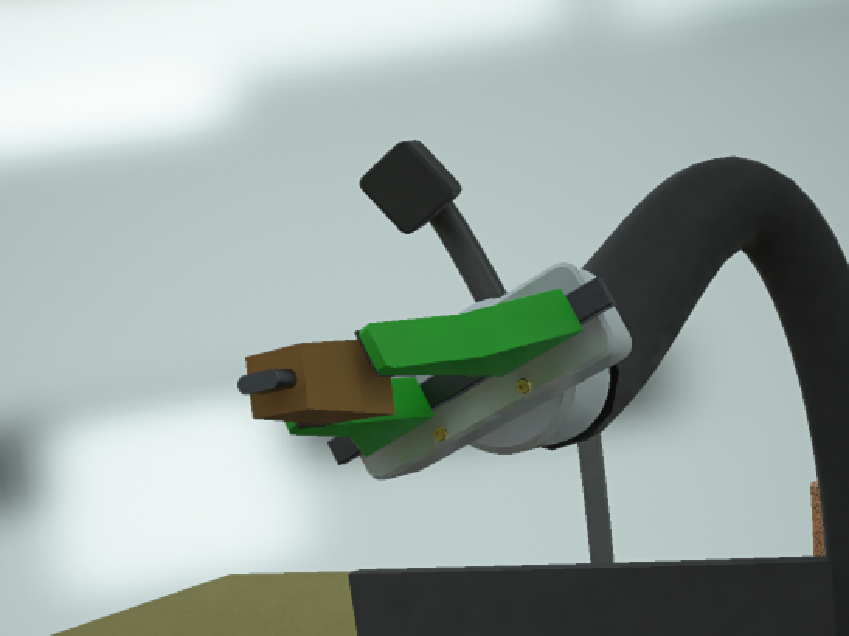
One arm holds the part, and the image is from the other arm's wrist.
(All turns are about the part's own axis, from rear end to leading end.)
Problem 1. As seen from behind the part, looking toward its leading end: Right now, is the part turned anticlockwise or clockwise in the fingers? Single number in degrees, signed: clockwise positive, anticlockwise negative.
-20.7

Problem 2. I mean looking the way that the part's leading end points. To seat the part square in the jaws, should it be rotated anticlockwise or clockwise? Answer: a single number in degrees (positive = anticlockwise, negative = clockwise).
-20.7

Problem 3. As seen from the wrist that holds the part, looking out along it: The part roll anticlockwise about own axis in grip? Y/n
yes
